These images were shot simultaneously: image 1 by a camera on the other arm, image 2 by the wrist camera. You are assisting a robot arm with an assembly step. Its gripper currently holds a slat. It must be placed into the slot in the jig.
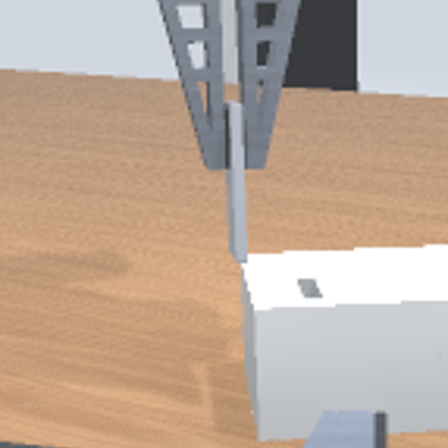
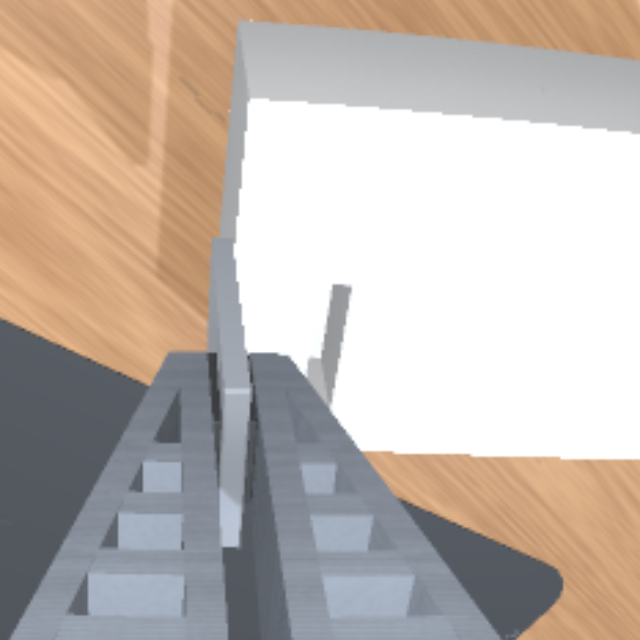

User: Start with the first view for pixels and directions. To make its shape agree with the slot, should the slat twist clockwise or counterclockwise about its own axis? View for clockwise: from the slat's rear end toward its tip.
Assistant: clockwise

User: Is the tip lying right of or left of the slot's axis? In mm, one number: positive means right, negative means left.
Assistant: -16.8

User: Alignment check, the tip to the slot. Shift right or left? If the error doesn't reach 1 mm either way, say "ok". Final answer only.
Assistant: right

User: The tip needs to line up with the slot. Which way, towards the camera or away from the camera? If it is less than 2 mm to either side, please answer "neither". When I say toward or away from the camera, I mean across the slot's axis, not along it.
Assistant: towards

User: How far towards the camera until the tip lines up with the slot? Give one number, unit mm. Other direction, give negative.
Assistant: 9.0

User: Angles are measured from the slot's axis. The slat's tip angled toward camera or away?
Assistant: toward

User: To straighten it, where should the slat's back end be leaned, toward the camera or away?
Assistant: It should be leaned toward the camera.
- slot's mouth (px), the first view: x=309, y=286
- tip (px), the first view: x=238, y=256
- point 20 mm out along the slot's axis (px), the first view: x=307, y=202
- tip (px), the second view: x=218, y=307
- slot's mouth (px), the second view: x=325, y=353
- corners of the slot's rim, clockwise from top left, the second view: x=320, y=285, x=352, y=287, x=330, y=415, x=300, y=413
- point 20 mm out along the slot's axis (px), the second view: x=341, y=443
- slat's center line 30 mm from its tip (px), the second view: x=229, y=439
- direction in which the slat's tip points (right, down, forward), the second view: [0.01, -0.49, 0.87]
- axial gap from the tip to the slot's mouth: 5.7 mm
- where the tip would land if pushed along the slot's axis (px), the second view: x=217, y=285
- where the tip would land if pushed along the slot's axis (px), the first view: x=239, y=279

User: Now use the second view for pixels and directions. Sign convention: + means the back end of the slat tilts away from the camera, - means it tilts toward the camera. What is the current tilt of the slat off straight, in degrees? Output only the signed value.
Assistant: -5

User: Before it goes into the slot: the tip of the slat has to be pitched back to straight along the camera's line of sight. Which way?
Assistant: Toward the lens
